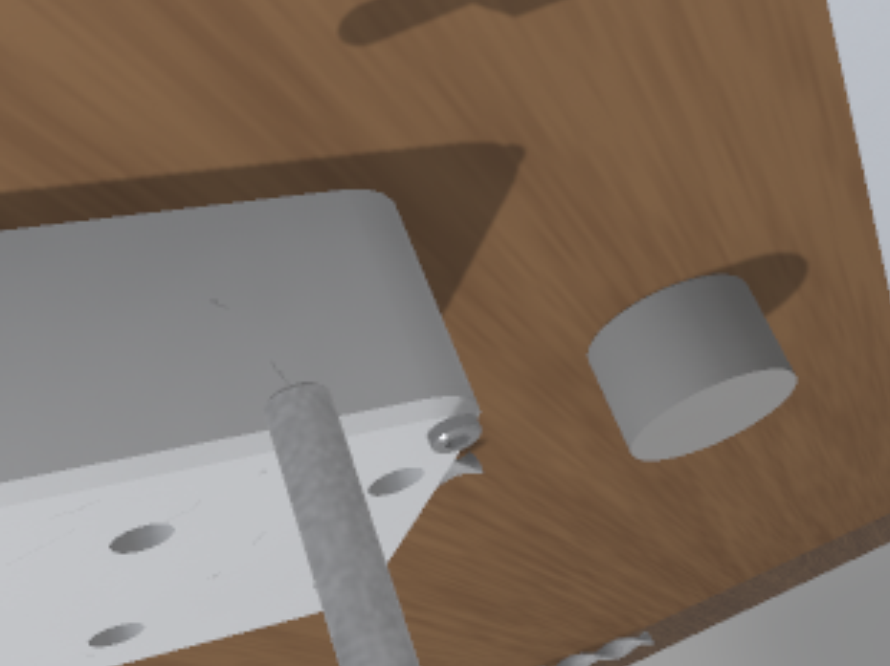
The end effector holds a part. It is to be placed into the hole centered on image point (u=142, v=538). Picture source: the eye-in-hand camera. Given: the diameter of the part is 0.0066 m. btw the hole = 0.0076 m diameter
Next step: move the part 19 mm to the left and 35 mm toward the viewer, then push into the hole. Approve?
No. That move goes the wrong way. Shift the part 19 mm to the left and 35 mm away from the viewer. Then guide it straight in.

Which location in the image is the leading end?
(295, 395)

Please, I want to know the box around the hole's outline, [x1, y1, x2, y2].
[109, 523, 174, 553]

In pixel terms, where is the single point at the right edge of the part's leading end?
(322, 388)

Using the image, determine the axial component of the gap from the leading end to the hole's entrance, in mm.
5

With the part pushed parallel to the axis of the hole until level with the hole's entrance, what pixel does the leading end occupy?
(281, 355)

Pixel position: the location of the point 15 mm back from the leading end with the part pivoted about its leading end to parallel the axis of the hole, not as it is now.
(345, 537)
